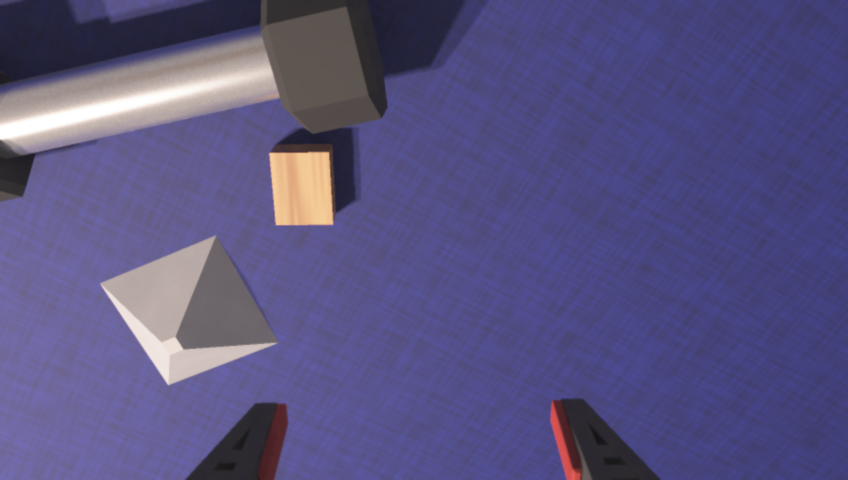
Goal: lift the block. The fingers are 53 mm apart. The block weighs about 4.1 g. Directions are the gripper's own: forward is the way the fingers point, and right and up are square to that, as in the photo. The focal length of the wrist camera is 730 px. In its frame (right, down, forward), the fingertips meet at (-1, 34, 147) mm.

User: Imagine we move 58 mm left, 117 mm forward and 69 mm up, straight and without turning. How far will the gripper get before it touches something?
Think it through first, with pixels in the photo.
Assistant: Path of the gripper's tip: (419, 411) to (229, 1)
Height above the table: 146 mm to 28 mm
After 127 mm, a finger hits the dumbbell at (338, 32).
Answer: About 127 mm
